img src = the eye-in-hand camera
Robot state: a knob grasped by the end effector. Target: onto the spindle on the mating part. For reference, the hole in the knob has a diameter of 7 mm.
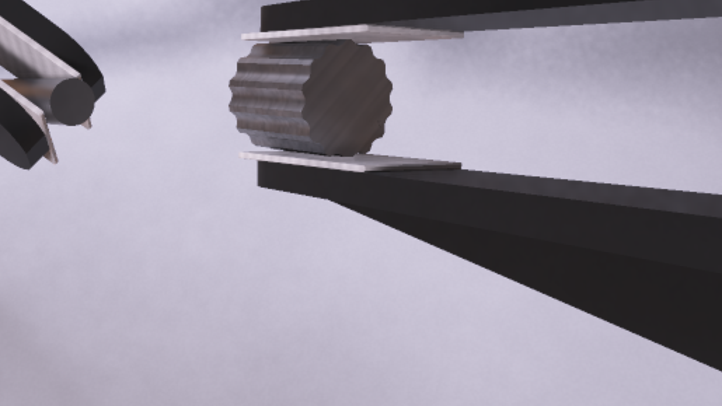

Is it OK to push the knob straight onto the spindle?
No. Shift the knob 1.9 mm toward the bottom of the picture and 32.7 mm nearer to the camera. Then guide it straight on.
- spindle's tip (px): (72, 102)
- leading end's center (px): (273, 94)
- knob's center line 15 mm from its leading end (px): (334, 98)
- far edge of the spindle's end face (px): (94, 102)
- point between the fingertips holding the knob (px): (285, 96)
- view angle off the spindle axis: 24°
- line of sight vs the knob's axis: 36°
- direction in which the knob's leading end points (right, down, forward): [-0.62, -0.03, 0.79]
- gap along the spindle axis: 2.2 mm
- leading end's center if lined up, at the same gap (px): (79, 102)
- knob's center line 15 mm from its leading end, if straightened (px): (332, 95)
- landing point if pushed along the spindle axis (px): (266, 94)
